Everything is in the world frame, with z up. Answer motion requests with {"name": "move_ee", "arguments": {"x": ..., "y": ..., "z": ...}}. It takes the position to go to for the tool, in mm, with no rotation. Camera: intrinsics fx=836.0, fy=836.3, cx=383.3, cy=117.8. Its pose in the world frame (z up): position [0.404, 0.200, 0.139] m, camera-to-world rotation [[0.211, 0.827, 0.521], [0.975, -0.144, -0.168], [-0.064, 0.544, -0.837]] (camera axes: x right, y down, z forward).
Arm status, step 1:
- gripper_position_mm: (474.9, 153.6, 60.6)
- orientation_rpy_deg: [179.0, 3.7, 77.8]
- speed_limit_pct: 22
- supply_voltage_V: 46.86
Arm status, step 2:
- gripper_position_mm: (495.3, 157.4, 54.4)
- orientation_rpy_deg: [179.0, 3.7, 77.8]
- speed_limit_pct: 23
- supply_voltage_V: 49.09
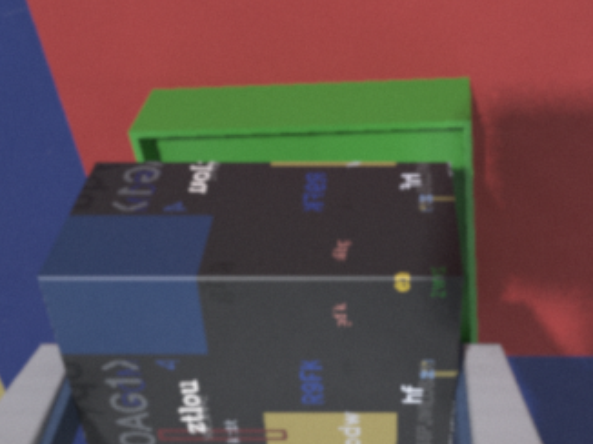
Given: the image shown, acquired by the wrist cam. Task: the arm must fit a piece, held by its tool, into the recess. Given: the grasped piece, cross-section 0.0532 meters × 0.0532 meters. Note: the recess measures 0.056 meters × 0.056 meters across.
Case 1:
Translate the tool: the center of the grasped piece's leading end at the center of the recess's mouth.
{"name": "move_ee", "arguments": {"x": 502.5, "y": 159.2, "z": 38.4}}
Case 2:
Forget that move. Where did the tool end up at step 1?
(474.9, 153.6, 60.6)
